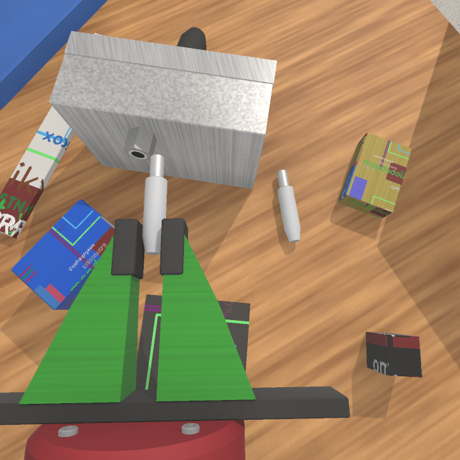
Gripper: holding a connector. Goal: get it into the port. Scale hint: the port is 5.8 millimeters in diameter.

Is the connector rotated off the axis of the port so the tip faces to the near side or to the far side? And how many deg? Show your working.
If it were straight, the connector would be seen about 66° from end-on
It's seen about 63° from end-on
Its tail end leans 66 - 63 = 3° to the near side, so its tip points to the far side
Final answer: 3 degrees to the far side
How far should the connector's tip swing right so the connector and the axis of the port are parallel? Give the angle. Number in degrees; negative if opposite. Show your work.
Tip at (157, 156)
30 mm back along its center line: (154, 226)
If it were straight, that would be at (141, 225)
The difference has a component of 12.5 px right
At about 2.66 px/mm, that's 12.5 / 2.66 = 4.7 mm
Its tail end leans asin(4.7 / 30) = 9° that way, so its tip points left
Final answer: 9
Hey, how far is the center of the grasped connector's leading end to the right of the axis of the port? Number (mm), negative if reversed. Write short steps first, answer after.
Tip at (157, 156), port at (138, 154)
Gap along the axis ≈ 2.0 mm
Pushed straight in, it lands at (158, 151)
Its miss has a component of 19.3 px right
Scale that way ≈ 2.48 px/mm
Offset = 19.3 / 2.48 = 7.8 mm
Final answer: 7.8
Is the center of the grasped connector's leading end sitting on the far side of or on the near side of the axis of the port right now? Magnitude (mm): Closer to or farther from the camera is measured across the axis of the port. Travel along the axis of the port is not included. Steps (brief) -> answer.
Tip at (157, 156), port at (138, 154)
Gap along the axis ≈ 2.0 mm
Pushed straight in, it lands at (158, 151)
Its miss has a component of 8.7 px to the near side
Scale that way ≈ 0.97 px/mm
Offset = 8.7 / 0.97 = 9.0 mm
Final answer: 9.0 mm to the near side
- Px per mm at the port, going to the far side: 0.9
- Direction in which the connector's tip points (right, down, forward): [-0.01, -0.97, 0.26]
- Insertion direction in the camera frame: [0.16, -0.96, 0.24]
